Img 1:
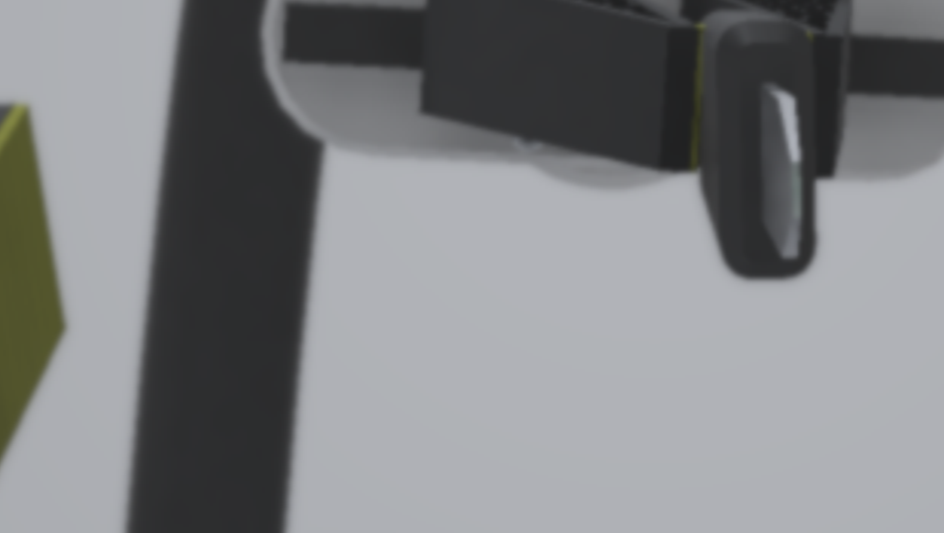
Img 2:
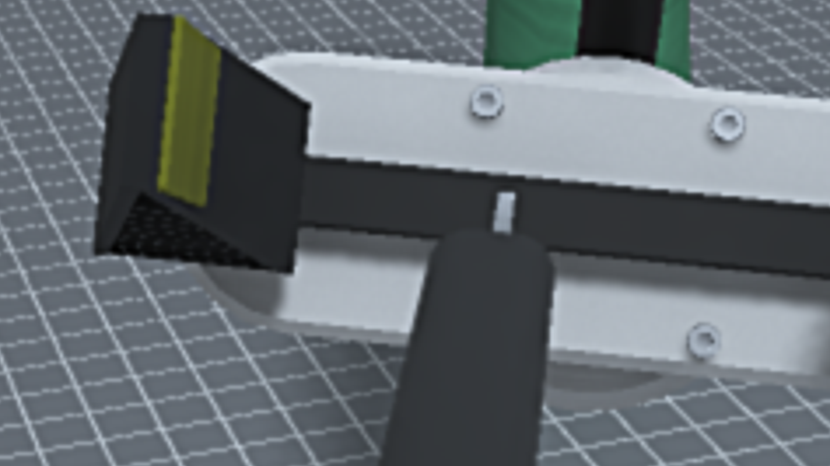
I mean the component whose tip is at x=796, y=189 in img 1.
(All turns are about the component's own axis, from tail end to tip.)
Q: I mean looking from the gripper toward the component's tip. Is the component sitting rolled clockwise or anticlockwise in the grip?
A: Clockwise

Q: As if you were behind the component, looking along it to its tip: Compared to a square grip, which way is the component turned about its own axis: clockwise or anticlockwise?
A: Clockwise

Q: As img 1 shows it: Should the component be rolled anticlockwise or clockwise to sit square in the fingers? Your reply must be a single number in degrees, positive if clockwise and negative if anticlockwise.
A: 4.8

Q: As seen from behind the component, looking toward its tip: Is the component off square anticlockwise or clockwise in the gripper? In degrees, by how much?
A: Clockwise, 4.8 degrees
